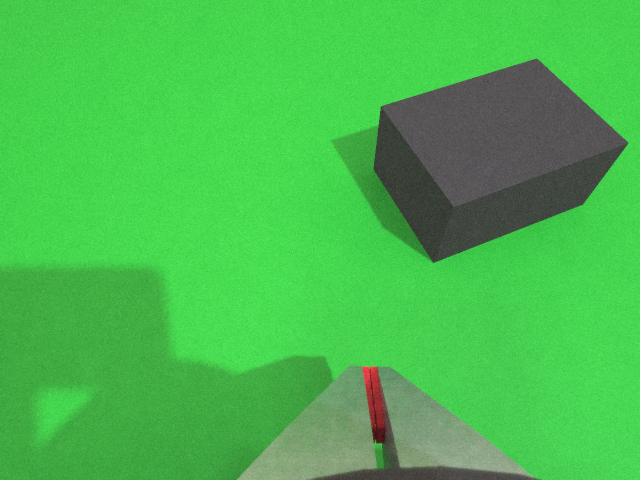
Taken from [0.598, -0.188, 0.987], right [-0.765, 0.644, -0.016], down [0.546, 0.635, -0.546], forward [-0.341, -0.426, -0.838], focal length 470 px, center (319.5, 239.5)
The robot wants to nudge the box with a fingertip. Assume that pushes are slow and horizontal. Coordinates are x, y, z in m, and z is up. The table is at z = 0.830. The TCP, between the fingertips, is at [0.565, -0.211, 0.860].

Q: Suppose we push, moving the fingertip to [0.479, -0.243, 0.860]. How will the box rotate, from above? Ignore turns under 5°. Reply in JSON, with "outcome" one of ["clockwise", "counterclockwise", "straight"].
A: {"outcome": "straight"}

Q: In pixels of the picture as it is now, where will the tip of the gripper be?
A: [481, 154]
